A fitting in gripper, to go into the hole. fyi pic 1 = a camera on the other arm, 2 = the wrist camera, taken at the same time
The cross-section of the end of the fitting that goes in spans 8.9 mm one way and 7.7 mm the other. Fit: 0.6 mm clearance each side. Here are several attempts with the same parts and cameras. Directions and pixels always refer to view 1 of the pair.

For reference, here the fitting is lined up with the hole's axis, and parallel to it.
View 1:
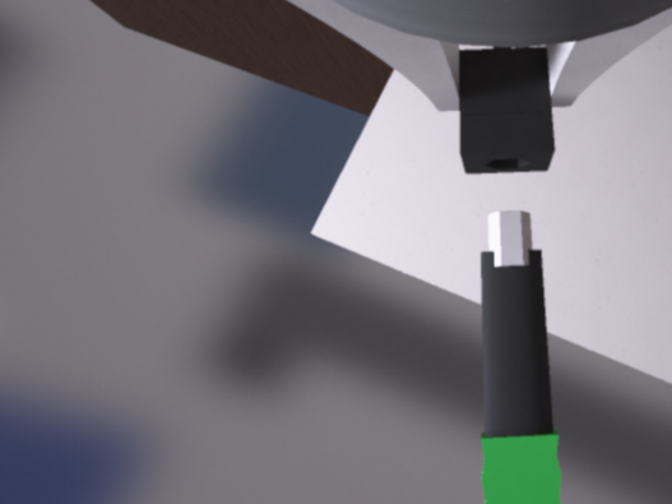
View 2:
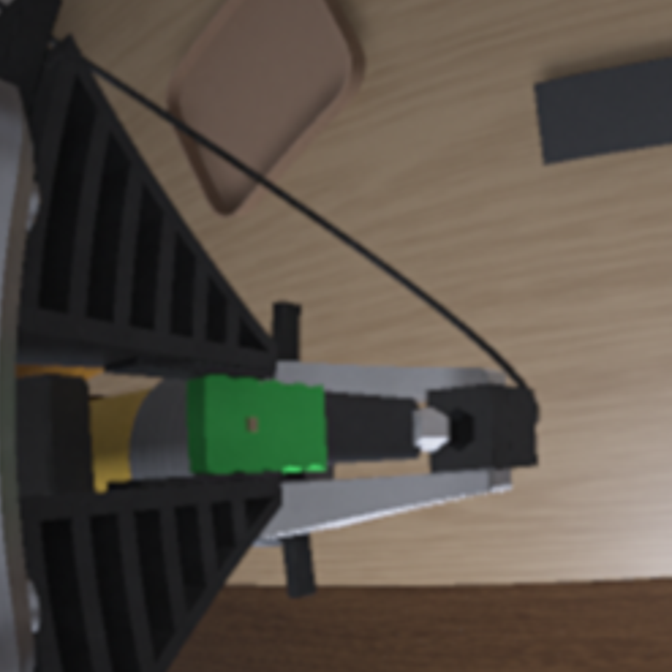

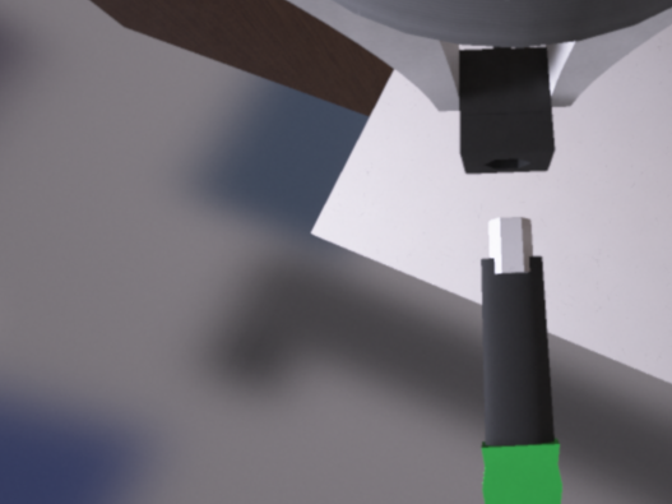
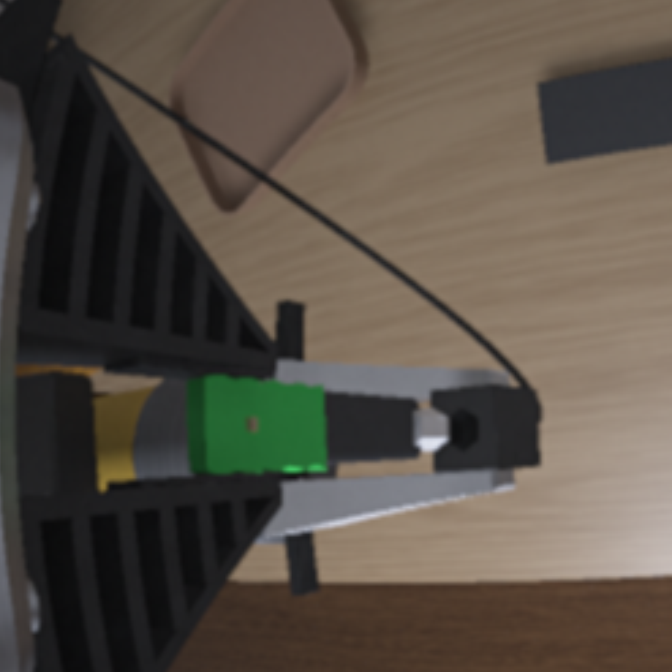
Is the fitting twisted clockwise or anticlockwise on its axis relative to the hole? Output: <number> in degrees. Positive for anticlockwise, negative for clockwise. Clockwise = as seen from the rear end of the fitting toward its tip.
0.0

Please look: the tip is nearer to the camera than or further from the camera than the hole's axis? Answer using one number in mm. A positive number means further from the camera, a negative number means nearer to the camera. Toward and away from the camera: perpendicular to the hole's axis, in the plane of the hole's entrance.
-0.2
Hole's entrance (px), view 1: x=507, y=164
